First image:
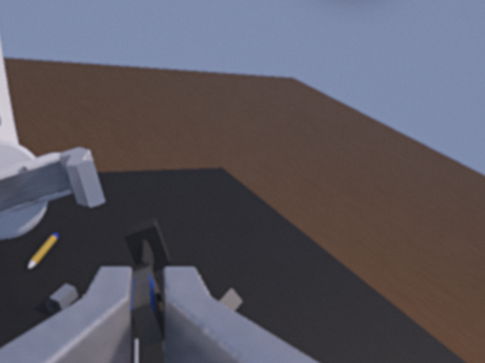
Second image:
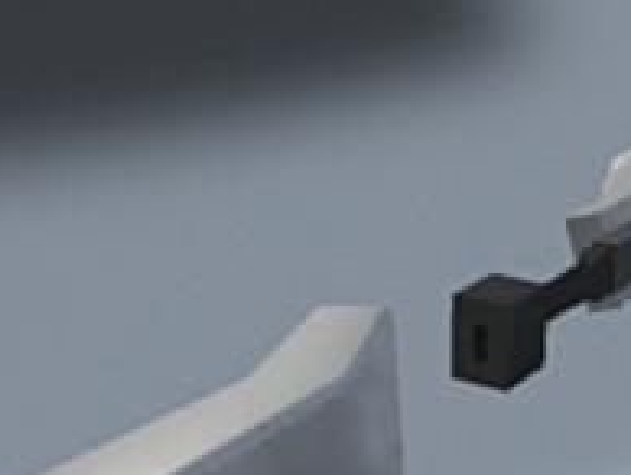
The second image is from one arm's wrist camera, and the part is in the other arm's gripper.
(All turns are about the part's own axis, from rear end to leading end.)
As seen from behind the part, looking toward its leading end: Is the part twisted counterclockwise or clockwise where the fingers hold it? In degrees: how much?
counterclockwise, 20°

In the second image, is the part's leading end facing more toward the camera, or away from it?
toward

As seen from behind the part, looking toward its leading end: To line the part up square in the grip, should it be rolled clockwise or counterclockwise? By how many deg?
clockwise, 20°
